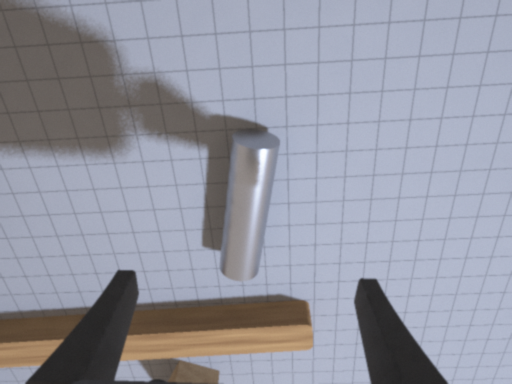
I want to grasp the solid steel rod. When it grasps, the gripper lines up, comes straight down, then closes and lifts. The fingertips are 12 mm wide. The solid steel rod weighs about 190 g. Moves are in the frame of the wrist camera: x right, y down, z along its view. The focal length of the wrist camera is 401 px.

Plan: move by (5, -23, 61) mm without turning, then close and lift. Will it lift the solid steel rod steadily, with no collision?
Yes
